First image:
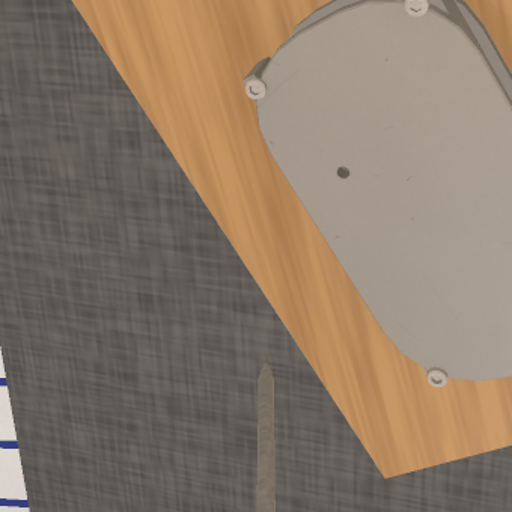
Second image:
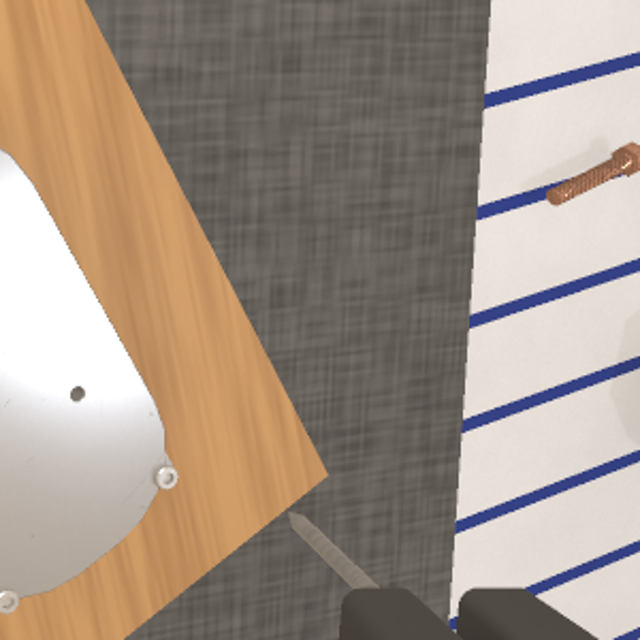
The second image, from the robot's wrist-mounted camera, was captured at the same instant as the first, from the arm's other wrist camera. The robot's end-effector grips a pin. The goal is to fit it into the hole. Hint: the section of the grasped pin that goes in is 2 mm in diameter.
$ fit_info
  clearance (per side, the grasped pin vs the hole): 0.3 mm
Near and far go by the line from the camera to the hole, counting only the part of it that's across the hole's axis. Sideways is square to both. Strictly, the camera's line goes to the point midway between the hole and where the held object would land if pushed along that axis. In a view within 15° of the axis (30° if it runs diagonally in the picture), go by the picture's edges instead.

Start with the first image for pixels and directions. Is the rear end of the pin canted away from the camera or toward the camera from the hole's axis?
toward
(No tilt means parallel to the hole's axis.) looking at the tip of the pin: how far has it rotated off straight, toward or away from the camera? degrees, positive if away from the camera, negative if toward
+5°
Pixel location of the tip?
[266, 363]
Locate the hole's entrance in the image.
[343, 172]
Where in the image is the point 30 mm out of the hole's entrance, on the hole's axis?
[309, 255]
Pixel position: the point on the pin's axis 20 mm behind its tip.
[266, 486]
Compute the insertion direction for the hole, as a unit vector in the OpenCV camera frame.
[0.27, -0.33, 0.91]
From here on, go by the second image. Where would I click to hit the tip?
[289, 513]
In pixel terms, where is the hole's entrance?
[77, 394]
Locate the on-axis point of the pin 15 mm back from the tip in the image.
[341, 563]
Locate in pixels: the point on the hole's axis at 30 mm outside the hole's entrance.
[172, 447]
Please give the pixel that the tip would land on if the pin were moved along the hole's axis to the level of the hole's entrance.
[77, 394]
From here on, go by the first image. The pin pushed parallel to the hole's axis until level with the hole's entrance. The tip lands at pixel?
[342, 172]
